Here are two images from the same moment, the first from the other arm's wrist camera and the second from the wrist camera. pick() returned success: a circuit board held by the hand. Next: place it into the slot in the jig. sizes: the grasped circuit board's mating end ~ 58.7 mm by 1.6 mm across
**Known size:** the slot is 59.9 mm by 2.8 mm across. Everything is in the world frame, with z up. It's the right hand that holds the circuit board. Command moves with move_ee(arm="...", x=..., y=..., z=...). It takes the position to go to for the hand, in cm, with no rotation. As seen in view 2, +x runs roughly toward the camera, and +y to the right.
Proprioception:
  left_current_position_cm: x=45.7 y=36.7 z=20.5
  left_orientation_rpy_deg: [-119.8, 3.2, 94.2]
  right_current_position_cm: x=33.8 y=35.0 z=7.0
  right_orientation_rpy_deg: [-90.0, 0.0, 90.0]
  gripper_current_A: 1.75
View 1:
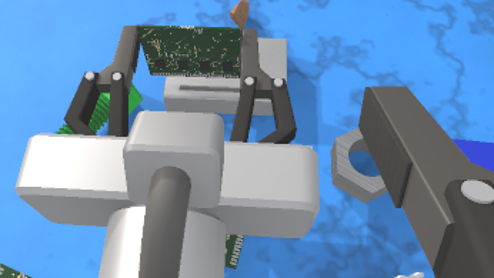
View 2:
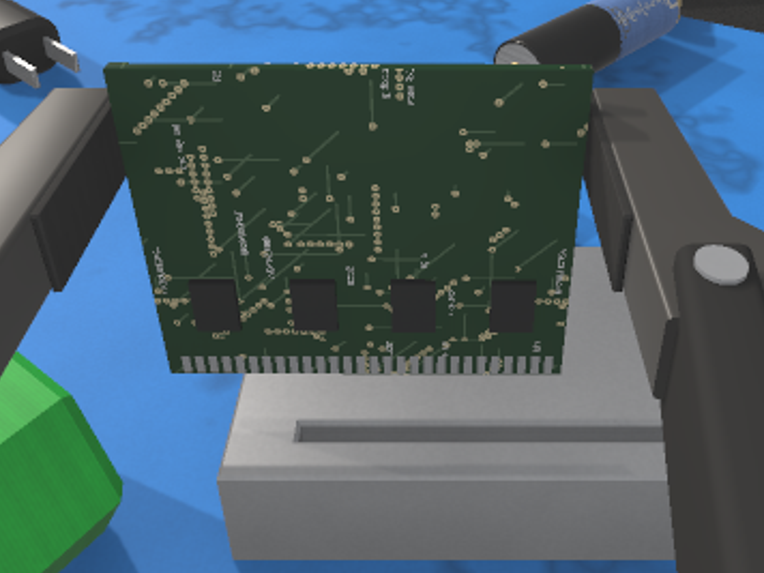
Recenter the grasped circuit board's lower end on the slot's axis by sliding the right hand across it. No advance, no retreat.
move_ee(arm="right", x=34.3, y=37.0, z=7.0)
